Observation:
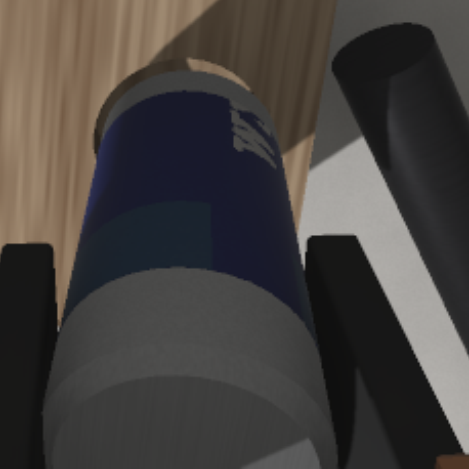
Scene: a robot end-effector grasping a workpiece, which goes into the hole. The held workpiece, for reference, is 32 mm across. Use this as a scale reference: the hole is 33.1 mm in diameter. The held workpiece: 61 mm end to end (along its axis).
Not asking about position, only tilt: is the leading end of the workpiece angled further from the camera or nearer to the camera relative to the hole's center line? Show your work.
If it were straight, the workpiece would be seen about 29° from end-on
It's seen about 34° from end-on
Its rear end leans 34 - 29 = 5° further from the camera, so its leading end points nearer to the camera
Answer: Nearer

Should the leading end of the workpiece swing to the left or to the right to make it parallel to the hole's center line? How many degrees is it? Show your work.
Leading end at (189, 142)
50 mm back along its center line: (185, 383)
If it were straight, that would be at (246, 348)
The difference has a component of 67.7 px to the left
At about 8.51 px/mm, that's 67.7 / 8.51 = 8.0 mm
Its rear end leans asin(8.0 / 50) = 9° that way, so its leading end points to the right
Answer: 9° left

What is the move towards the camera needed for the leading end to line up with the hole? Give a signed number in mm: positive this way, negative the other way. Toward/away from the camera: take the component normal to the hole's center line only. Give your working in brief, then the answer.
Leading end at (189, 142), hole at (180, 140)
Gap along the axis ≈ 3.7 mm
Pushed straight in, it lands at (186, 132)
Its miss has a component of 5.5 px nearer to the camera
Scale that way ≈ 4.76 px/mm
Offset = 5.5 / 4.76 = 1.2 mm
Answer: -1.2

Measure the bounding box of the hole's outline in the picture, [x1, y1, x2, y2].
[93, 58, 266, 216]

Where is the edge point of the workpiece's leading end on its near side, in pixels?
(171, 76)

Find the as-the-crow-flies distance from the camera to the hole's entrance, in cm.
13.8 cm
